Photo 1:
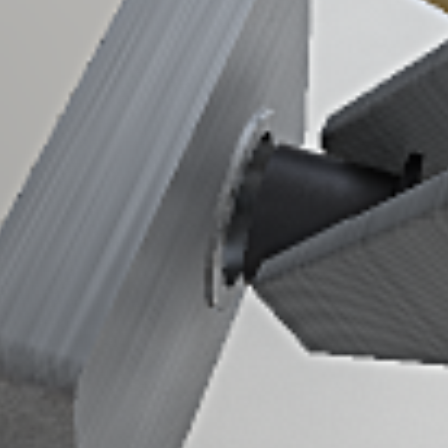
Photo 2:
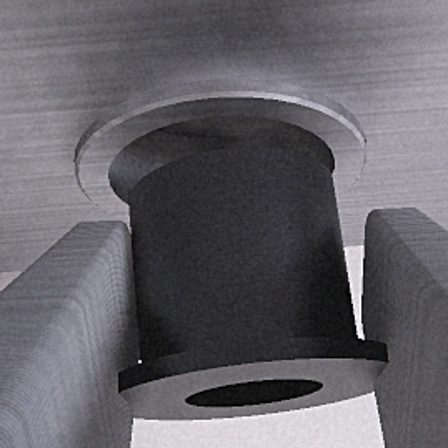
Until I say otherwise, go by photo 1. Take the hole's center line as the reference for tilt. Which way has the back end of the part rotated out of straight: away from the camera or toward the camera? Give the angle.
Away from the camera, 3°

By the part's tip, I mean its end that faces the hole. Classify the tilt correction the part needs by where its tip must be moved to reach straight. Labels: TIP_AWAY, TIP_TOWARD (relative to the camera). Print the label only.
TIP_AWAY

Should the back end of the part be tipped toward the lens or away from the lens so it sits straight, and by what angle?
Toward the lens, 3°

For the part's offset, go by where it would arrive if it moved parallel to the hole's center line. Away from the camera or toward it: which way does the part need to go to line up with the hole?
toward
